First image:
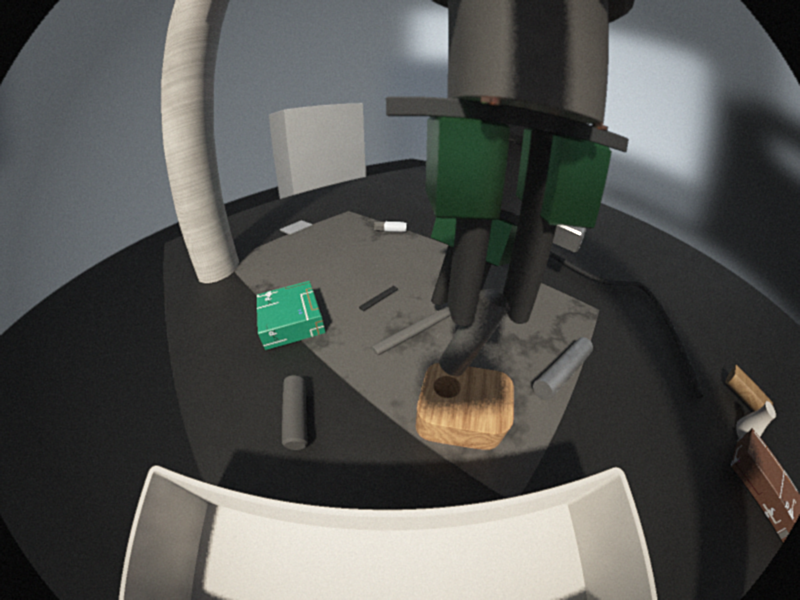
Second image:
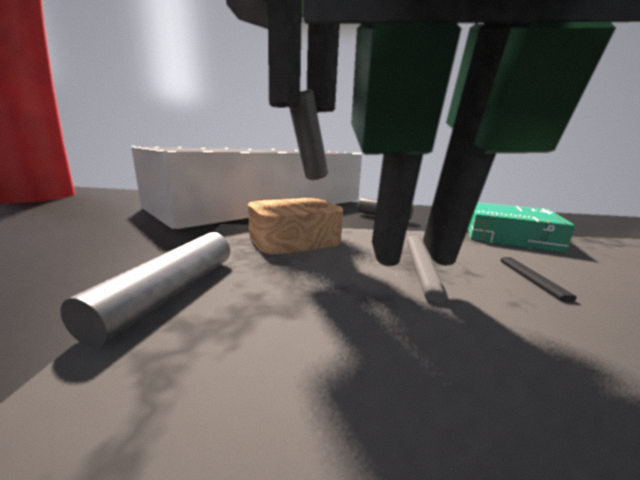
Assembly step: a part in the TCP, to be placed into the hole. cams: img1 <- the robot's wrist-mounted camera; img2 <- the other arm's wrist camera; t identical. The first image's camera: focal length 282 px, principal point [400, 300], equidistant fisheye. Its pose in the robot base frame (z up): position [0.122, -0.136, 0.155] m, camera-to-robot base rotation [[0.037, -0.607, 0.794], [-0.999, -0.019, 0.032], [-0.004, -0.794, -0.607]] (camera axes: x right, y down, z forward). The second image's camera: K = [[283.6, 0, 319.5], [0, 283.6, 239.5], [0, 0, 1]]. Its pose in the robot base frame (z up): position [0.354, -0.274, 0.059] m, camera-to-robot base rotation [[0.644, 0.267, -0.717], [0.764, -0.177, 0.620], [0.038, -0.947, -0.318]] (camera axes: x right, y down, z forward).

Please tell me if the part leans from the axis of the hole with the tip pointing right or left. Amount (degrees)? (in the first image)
left, 17°
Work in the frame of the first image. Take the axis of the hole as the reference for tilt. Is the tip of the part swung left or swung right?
It's swung left.
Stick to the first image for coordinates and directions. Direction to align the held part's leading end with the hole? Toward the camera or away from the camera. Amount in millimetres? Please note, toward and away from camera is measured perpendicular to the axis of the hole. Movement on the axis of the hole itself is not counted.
toward, 0.1 mm
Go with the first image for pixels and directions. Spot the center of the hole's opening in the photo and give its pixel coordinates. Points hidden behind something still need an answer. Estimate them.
[447, 386]
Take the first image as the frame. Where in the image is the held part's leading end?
[450, 366]
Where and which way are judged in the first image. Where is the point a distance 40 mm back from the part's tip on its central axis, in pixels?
[488, 311]
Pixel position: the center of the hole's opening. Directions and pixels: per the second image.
[315, 205]
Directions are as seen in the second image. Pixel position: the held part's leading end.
[317, 176]
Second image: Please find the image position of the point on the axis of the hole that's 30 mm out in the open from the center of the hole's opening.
[317, 156]
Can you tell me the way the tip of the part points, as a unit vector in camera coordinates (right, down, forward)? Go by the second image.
[0.20, 0.85, 0.49]
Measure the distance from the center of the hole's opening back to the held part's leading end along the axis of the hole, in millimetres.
18.2 mm
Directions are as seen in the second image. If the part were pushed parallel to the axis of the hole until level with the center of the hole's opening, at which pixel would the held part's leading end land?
[316, 205]
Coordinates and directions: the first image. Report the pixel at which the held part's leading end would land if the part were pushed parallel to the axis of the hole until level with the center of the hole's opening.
[446, 386]
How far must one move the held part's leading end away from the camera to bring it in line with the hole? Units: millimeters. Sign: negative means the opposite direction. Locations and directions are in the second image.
0.0
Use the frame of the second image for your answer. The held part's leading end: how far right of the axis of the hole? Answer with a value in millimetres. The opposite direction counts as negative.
0.3
